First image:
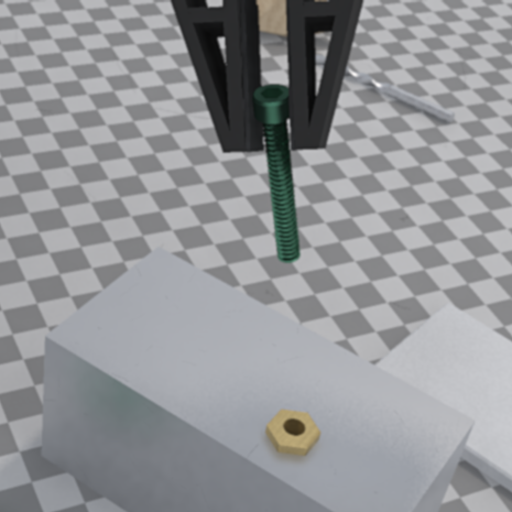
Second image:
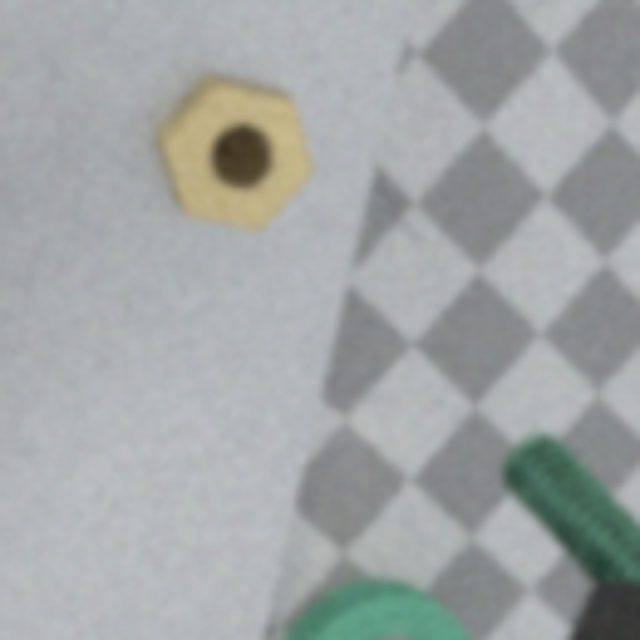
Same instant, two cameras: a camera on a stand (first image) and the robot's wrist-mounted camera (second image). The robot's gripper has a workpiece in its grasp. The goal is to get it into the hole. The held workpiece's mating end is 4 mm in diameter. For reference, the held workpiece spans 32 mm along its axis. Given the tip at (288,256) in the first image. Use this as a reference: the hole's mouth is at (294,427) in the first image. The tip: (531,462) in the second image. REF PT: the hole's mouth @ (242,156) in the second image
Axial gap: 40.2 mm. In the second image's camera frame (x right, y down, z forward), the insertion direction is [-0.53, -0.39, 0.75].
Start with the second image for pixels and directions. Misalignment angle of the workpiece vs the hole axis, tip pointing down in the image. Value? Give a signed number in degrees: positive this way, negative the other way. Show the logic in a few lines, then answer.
Tip at (531,462)
10 mm back along its center line: (627,563)
If it were straight, that would be at (620,524)
The difference has a component of 42.6 px down in the image
At about 18.05 px/mm, that's 42.6 / 18.05 = 2.4 mm
Its rear end leans asin(2.4 / 10) = 14° that way, so its tip points up in the image
So: -14
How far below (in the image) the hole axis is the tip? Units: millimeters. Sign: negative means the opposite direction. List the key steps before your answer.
Tip at (531,462), hole at (242,156)
Gap along the axis ≈ 40.2 mm
Pushed straight in, it lands at (257,272)
Its miss has a component of 116.7 px down in the image
Scale that way ≈ 15.01 px/mm
Offset = 116.7 / 15.01 = 7.8 mm
So: 7.8
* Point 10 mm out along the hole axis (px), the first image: (303,391)
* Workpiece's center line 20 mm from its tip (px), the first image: (278,157)
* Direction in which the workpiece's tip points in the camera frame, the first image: [0.10, 0.76, 0.64]
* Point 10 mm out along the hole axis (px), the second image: (300,192)
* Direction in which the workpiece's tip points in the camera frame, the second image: [-0.56, -0.57, 0.60]
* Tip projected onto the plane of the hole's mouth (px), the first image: (254,416)
